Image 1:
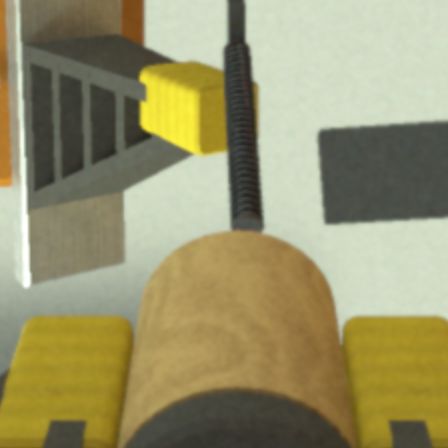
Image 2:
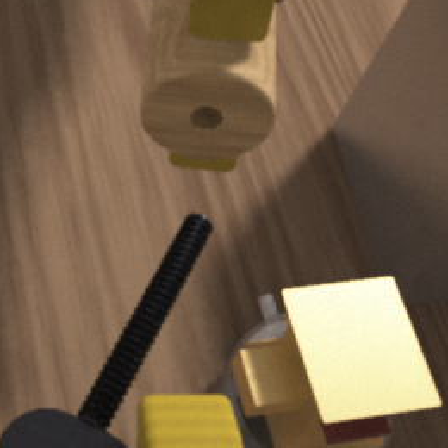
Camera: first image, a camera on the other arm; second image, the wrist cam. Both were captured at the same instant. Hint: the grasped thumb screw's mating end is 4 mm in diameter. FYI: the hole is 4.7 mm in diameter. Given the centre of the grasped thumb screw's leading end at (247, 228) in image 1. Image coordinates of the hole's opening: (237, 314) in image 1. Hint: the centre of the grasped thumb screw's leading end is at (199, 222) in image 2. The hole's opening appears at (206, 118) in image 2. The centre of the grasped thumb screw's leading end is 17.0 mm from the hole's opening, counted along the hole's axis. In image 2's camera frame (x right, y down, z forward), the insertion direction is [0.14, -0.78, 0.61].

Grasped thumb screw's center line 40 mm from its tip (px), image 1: (234, 13)
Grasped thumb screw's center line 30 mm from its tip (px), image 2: (96, 415)
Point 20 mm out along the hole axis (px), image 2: (198, 237)
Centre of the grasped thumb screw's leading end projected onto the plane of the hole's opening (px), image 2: (205, 124)
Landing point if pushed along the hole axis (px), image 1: (249, 315)

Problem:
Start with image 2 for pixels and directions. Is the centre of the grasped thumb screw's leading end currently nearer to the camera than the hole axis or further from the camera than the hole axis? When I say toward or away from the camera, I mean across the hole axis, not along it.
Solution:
Further

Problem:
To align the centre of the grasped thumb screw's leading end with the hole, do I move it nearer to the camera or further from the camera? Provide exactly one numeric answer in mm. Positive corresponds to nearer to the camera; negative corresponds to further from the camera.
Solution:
1

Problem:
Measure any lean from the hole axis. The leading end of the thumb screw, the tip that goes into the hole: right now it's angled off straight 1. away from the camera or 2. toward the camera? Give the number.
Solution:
1

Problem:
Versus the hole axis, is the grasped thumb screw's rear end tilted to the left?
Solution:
Yes

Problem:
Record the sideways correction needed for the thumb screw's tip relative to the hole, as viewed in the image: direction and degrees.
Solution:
Left, 19°

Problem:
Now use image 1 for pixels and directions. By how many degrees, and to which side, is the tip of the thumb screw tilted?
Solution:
2° to the right

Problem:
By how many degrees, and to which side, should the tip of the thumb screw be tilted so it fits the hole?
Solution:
2° to the left
